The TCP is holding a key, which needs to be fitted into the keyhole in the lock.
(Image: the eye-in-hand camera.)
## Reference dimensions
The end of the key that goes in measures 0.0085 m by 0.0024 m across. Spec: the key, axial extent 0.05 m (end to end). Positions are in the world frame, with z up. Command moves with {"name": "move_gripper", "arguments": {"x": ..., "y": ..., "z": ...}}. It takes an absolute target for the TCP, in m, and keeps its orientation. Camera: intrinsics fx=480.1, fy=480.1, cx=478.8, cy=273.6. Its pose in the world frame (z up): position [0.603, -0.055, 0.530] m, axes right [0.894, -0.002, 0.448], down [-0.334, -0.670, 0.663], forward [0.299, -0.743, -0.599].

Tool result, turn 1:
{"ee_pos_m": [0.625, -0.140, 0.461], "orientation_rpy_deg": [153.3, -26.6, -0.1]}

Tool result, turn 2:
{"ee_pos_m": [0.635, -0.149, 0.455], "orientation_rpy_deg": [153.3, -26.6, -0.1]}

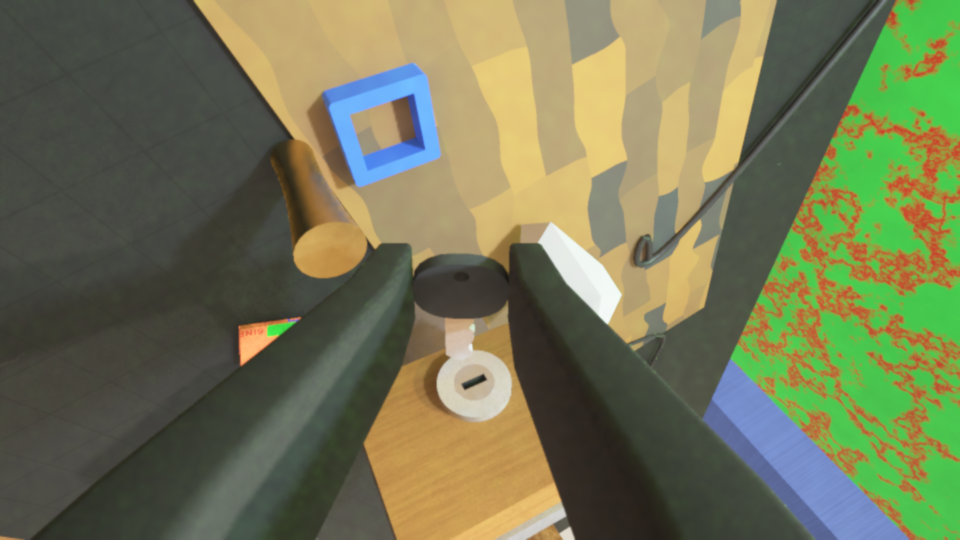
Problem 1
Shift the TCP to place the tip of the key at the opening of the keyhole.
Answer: {"name": "move_gripper", "arguments": {"x": 0.640, "y": -0.170, "z": 0.455}}
